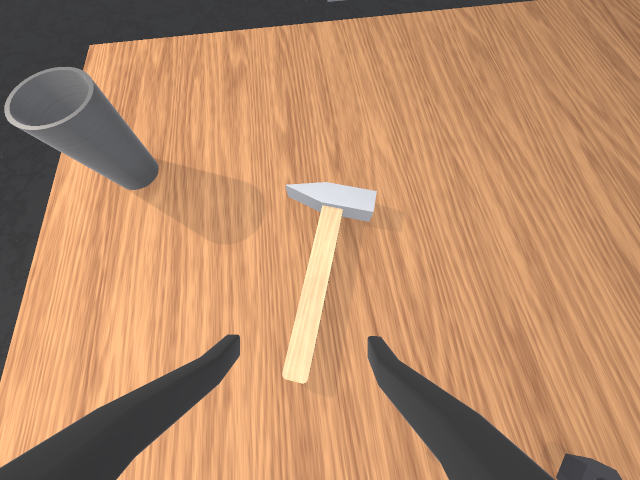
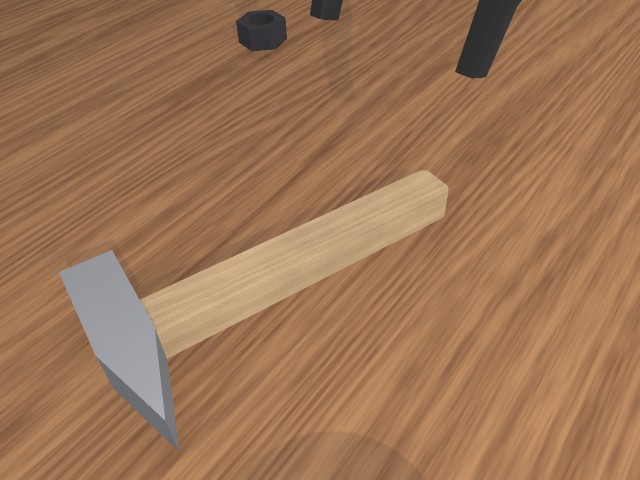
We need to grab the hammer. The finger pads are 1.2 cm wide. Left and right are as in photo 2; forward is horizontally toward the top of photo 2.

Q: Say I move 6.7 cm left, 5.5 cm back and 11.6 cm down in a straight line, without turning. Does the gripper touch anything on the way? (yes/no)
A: yes
